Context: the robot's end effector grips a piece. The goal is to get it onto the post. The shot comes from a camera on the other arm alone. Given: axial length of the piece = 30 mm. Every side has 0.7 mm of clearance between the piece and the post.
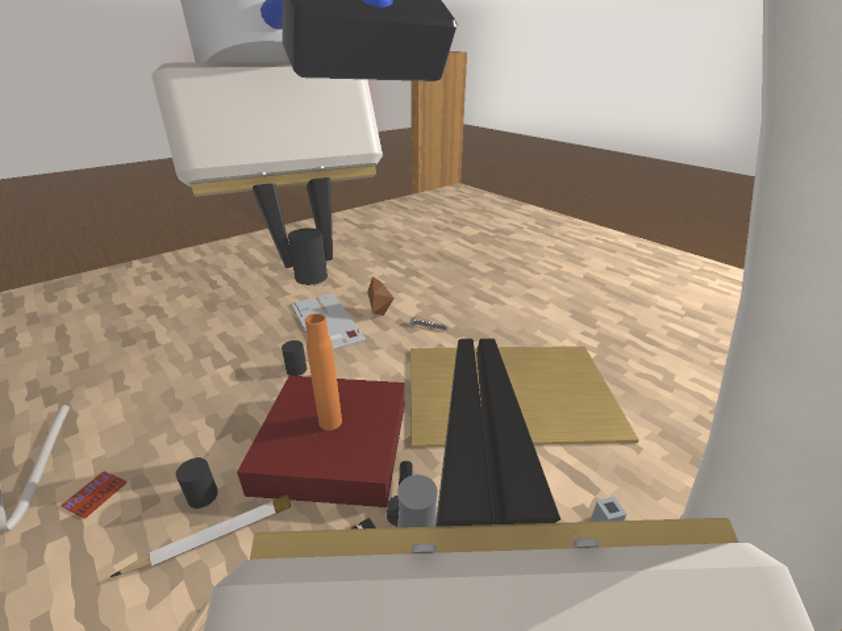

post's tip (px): [315, 318]
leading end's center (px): [311, 277]
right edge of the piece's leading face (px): [327, 275]
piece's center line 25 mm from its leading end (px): [306, 241]
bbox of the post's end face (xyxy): [304, 313, 326, 324]
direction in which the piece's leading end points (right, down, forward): [-0.01, 0.85, 0.53]
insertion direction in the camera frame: [-0.01, 0.85, 0.53]
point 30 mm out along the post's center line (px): [309, 279]
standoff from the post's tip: 30.4 mm
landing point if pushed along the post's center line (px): [317, 317]
